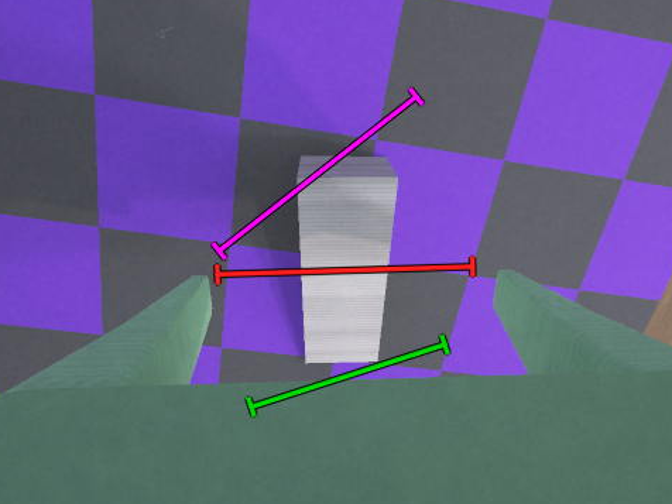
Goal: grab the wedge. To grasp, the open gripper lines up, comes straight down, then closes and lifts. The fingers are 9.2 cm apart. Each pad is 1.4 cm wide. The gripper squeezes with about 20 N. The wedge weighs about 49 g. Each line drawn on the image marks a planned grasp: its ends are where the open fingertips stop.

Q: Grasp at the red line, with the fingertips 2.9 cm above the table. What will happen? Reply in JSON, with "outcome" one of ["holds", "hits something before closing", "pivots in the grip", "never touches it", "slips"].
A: {"outcome": "never touches it"}
